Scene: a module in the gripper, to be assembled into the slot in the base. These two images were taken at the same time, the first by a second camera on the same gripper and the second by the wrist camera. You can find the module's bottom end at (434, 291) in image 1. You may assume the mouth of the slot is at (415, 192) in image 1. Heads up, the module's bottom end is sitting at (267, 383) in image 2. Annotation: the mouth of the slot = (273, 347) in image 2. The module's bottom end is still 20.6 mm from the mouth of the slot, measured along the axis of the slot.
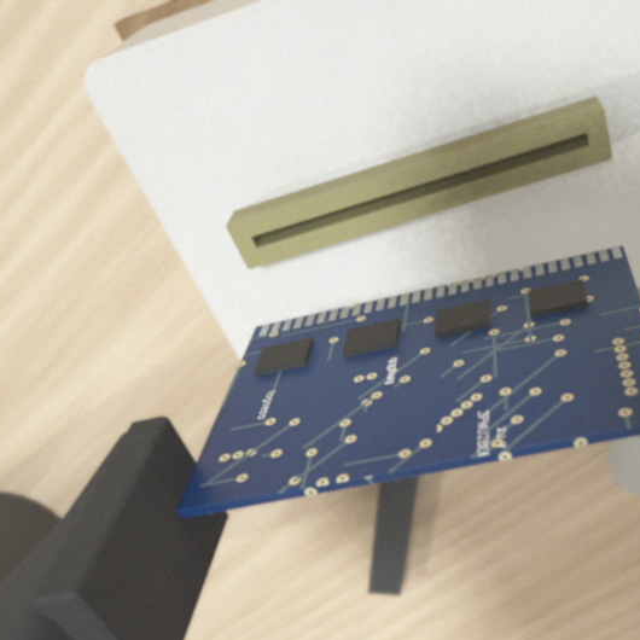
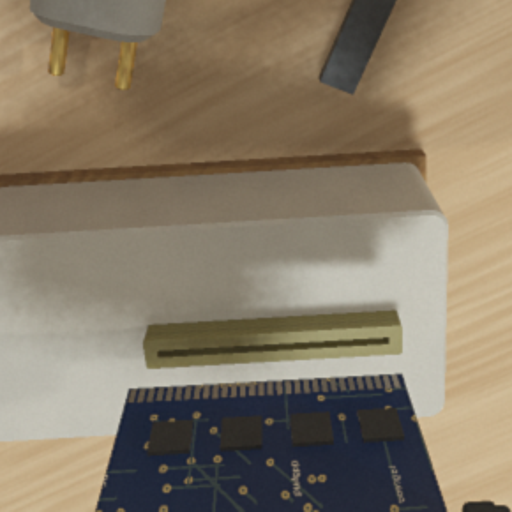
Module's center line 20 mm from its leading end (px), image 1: (427, 357)
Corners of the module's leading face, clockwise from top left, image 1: (261, 324), (616, 246), (617, 255), (265, 332)
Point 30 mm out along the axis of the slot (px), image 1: (411, 267)
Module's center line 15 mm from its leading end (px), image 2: (268, 444)
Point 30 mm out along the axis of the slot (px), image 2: (271, 453)
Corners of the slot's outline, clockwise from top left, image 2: (158, 350), (387, 337), (387, 344), (159, 357)
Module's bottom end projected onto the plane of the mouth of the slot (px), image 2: (269, 319)
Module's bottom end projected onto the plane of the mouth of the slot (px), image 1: (434, 238)

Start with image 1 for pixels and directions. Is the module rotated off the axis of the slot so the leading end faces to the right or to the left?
Right

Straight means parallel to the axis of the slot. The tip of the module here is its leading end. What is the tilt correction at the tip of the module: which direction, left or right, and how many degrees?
Left, 2°

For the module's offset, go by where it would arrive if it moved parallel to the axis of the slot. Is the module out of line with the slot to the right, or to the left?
right

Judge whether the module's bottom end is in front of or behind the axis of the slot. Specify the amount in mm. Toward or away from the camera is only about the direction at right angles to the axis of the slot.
Behind, 8 mm

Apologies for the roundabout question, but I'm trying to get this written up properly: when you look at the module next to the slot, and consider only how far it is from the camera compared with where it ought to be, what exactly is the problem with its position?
It's too far from the camera

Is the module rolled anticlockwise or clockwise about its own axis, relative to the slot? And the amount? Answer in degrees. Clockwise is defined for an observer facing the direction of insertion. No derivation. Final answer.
Clockwise, 3 deg

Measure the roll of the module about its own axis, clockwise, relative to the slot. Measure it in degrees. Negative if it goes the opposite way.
3
